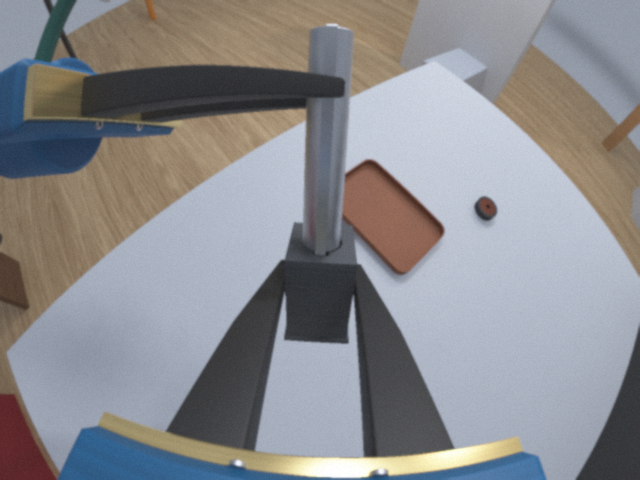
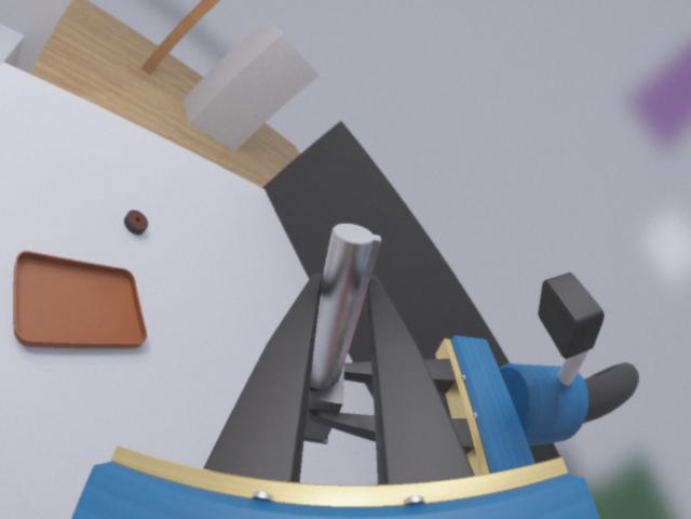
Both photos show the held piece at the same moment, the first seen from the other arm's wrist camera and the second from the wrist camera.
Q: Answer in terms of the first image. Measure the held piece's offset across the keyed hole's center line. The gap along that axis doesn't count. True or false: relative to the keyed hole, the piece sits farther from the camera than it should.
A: False

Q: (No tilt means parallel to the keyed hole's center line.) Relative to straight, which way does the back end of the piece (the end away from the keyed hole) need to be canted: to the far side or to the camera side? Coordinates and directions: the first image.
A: Camera side

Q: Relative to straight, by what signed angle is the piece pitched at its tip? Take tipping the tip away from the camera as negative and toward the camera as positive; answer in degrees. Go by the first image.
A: +3°

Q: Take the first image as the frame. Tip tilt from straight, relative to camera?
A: 3° toward the camera.
